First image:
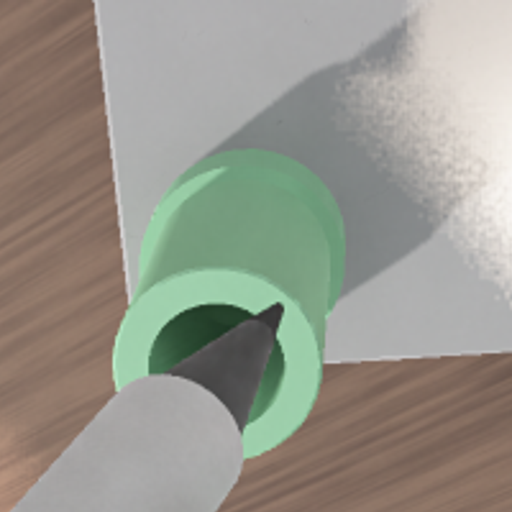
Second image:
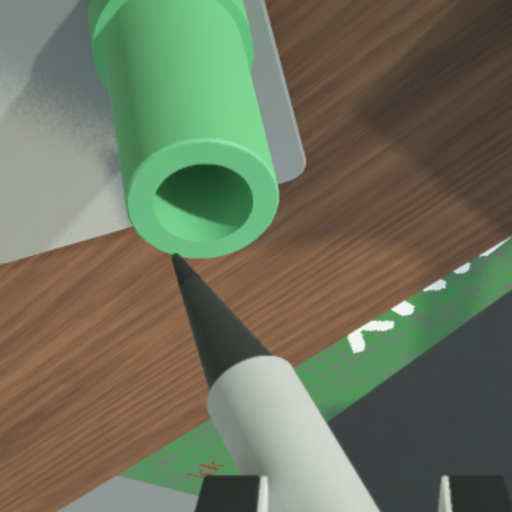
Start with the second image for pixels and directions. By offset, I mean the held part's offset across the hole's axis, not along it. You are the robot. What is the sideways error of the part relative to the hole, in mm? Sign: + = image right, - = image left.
-6.7 mm
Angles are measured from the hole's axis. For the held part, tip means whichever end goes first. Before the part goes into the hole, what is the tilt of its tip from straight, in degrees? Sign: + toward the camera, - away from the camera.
-6°
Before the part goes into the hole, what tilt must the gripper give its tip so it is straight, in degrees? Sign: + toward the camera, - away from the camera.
+6°
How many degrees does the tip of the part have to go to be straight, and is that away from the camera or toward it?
6°, toward the camera
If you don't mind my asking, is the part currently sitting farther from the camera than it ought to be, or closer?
farther
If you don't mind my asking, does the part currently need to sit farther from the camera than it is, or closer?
closer
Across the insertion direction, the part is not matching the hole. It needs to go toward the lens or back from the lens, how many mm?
Toward the lens, 9.5 mm.
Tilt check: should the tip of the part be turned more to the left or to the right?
right
